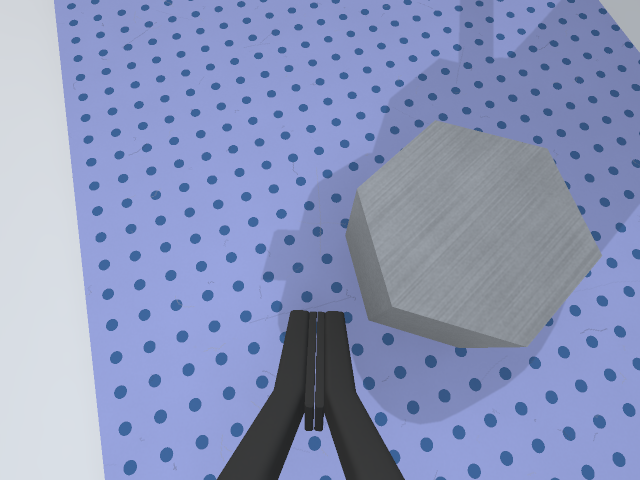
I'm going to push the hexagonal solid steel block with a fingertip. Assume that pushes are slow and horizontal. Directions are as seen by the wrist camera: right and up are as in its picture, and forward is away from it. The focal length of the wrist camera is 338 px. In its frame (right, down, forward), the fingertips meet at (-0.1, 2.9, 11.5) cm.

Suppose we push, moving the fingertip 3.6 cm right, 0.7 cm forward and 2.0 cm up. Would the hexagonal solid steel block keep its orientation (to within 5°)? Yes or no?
Yes

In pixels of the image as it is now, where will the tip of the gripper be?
(415, 264)

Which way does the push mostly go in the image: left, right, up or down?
right

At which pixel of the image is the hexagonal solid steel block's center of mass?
(448, 243)

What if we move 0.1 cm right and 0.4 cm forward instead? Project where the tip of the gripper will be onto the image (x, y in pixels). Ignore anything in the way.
(319, 321)
